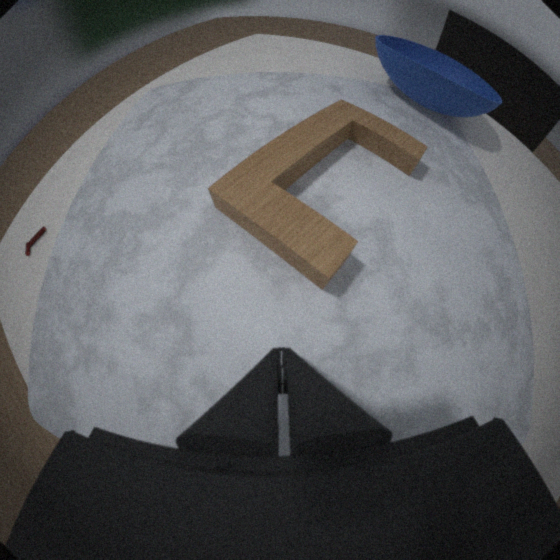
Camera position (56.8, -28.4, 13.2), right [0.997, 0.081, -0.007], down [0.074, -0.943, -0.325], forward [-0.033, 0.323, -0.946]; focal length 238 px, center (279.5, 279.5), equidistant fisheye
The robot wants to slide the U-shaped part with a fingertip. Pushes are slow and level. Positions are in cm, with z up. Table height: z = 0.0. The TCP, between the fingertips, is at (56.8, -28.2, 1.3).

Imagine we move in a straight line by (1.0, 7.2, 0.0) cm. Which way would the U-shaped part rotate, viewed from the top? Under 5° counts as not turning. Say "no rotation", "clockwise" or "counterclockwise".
no rotation
